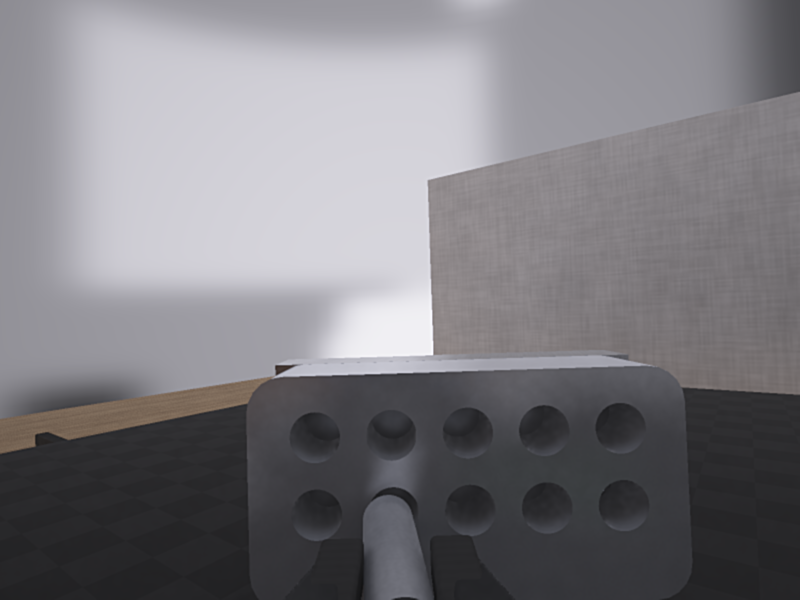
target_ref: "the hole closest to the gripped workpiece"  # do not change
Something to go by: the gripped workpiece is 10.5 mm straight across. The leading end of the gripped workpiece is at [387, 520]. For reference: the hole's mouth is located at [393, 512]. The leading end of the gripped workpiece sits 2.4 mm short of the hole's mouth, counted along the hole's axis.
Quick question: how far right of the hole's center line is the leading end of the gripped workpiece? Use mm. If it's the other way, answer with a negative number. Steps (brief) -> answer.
Tip at [387, 520], hole at [393, 512]
Gap along the axis ≈ 2.4 mm
Pushed straight in, it lands at [388, 515]
Its miss has a component of 5.5 px left
Scale that way ≈ 4.6 px/mm
Offset = 5.5 / 4.6 = 1.2 mm
So: -1.2
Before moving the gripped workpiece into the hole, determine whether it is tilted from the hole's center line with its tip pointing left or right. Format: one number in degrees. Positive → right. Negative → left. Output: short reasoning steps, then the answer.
Tip at [387, 520]
20 mm back along its center line: [394, 572]
If it were straight, that would be at [384, 573]
The difference has a component of 9.9 px right
At about 5.92 px/mm, that's 9.9 / 5.92 = 1.7 mm
Its back end leans asin(1.7 / 20) = 5° that way, so its tip points left
So: -5
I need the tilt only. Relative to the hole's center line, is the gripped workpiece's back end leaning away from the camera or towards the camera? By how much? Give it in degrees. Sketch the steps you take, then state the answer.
If it were straight, the gripped workpiece would be seen about 24° from end-on
It's seen about 24° from end-on
Its back end leans 24 - 24 = 0°
So: 0 degrees
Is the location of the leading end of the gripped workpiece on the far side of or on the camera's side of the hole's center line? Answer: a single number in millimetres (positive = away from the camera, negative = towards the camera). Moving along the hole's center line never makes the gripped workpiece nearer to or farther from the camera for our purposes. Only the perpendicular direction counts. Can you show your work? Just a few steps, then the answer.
Tip at [387, 520], hole at [393, 512]
Gap along the axis ≈ 2.4 mm
Pushed straight in, it lands at [388, 515]
Its miss has a component of 2.9 px away from the camera
Scale that way ≈ 4.66 px/mm
Offset = 2.9 / 4.66 = 0.6 mm
So: 0.6
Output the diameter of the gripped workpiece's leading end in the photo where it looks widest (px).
51
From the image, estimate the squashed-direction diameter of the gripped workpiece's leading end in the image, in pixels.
49
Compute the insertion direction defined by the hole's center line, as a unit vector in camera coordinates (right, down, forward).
[0.00, 0.03, 1.00]
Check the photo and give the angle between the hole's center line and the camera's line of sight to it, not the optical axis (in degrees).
23
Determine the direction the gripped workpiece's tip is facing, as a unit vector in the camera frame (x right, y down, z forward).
[-0.09, 0.04, 1.00]
